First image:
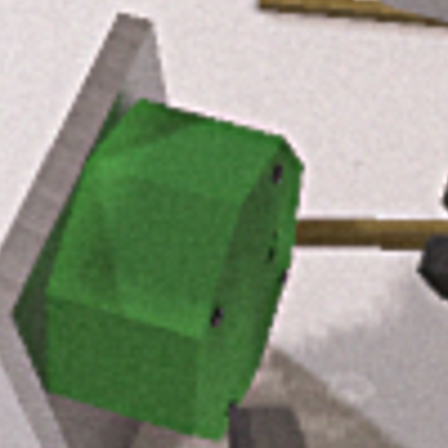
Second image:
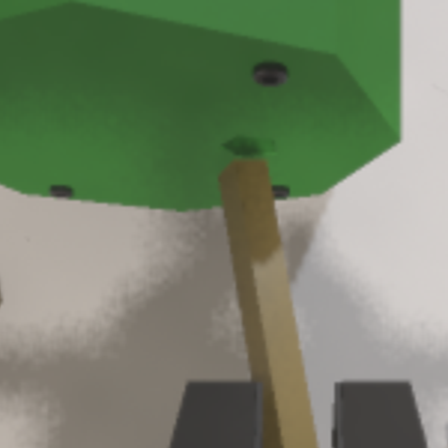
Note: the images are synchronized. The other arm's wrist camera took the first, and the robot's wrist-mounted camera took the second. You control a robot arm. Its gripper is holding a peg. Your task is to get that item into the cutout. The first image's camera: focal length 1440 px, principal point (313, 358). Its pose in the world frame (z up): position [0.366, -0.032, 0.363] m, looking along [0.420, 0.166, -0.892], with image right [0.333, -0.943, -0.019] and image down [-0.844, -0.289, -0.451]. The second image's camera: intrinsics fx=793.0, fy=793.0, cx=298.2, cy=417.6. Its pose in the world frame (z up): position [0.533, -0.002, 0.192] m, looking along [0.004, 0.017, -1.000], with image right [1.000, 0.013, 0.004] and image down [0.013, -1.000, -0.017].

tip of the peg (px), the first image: (299, 234)
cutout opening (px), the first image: (273, 246)
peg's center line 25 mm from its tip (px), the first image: (407, 235)
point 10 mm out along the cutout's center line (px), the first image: (314, 258)
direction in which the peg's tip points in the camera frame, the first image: [-0.96, -0.03, 0.27]
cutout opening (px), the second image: (250, 146)
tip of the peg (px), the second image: (245, 171)
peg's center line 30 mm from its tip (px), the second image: (281, 381)
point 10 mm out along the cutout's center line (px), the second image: (250, 214)
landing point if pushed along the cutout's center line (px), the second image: (245, 123)
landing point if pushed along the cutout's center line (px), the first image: (271, 226)
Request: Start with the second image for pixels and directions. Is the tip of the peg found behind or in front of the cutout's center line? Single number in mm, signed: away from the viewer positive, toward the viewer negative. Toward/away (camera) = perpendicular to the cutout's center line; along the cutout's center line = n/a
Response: -9
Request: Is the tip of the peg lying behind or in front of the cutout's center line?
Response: in front
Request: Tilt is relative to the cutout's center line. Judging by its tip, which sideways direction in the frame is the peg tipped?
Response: Left
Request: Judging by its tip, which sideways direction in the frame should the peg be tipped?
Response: Right
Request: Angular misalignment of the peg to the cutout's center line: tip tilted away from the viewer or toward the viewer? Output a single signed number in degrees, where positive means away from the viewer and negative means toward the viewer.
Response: +13
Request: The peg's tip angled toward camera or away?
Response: away
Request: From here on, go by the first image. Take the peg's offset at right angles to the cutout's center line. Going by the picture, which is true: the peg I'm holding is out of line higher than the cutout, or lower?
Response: higher
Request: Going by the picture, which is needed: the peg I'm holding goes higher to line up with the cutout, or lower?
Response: lower
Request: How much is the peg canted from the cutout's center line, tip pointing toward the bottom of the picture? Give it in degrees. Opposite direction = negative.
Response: +14
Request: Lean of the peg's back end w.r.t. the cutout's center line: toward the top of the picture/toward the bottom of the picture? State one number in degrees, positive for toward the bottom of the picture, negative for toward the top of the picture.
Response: -14
